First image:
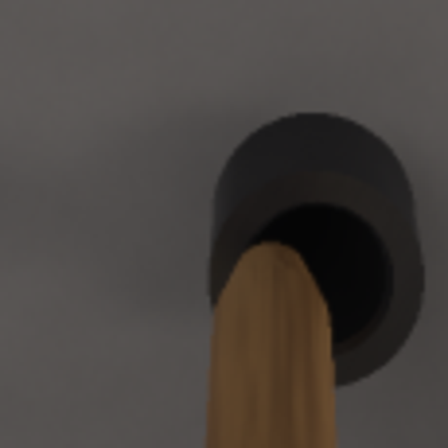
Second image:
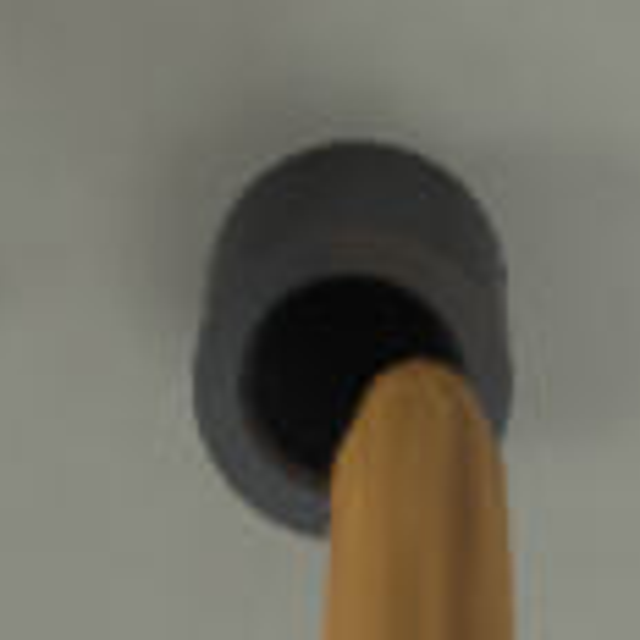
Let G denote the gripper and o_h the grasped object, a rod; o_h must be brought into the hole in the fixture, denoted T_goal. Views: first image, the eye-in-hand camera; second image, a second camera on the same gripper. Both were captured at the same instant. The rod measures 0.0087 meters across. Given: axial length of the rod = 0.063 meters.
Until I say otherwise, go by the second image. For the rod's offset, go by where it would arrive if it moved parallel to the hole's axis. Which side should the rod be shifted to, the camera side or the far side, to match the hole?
The camera side, 0.7 mm.
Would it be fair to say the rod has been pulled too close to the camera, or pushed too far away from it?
pushed
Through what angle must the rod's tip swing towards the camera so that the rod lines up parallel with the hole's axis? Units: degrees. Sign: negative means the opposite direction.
0.0
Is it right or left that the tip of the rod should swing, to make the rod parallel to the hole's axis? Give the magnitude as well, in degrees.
0.0°
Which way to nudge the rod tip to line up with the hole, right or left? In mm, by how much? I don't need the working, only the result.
Left, 3.6 mm
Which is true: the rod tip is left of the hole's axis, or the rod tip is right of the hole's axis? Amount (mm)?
Right, 3.6 mm
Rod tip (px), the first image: (270, 281)
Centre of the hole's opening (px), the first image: (316, 280)
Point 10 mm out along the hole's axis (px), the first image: (320, 371)
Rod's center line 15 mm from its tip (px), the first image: (270, 427)
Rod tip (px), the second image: (419, 417)
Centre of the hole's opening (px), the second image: (352, 385)
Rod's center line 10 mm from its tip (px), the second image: (419, 556)
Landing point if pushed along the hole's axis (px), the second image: (419, 399)
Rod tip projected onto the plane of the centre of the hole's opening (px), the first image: (270, 269)
